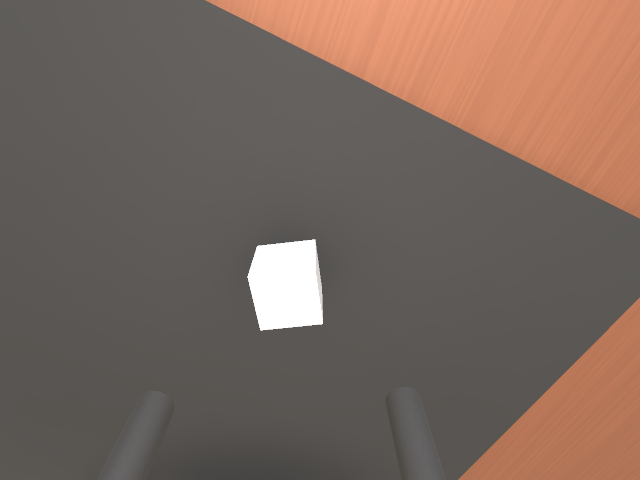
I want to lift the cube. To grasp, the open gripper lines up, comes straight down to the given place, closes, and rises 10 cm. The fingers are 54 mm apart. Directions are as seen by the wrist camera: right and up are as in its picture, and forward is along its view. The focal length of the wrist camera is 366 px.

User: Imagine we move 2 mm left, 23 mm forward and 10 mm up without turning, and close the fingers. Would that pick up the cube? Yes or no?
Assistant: No

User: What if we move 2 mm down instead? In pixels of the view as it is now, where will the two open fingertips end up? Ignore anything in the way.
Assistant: (175, 409) and (385, 406)

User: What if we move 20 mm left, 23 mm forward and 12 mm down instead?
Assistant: (142, 409) and (311, 406)

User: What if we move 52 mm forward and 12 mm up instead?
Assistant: (227, 315) and (361, 313)

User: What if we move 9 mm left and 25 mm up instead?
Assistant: (140, 303) and (350, 300)

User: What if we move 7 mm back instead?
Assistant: (163, 414) and (390, 410)

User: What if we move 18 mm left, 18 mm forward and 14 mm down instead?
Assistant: (138, 423) and (315, 420)
